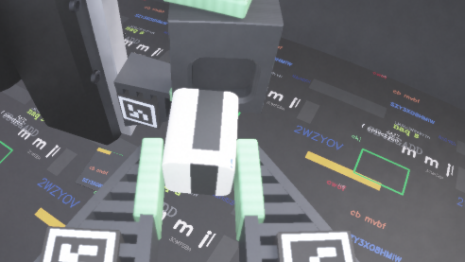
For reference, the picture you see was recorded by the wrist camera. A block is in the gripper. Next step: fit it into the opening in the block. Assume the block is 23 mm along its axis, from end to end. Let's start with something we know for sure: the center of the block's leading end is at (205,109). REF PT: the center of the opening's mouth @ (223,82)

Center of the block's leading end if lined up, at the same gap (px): (223,109)
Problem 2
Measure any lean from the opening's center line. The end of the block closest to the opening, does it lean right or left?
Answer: It leans right.
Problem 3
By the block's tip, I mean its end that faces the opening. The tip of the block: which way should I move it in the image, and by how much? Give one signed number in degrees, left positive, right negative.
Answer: 5°
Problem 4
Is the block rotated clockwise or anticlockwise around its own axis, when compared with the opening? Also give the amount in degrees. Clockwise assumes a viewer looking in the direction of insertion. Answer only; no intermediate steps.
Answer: Anticlockwise, 1 deg
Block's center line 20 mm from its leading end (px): (198,169)
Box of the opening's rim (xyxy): [191, 60, 258, 101]
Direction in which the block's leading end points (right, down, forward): [0.09, -0.86, 0.50]
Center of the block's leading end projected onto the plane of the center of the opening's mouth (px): (205,82)
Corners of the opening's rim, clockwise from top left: (191,60), (258,62), (250,101), (191,100)
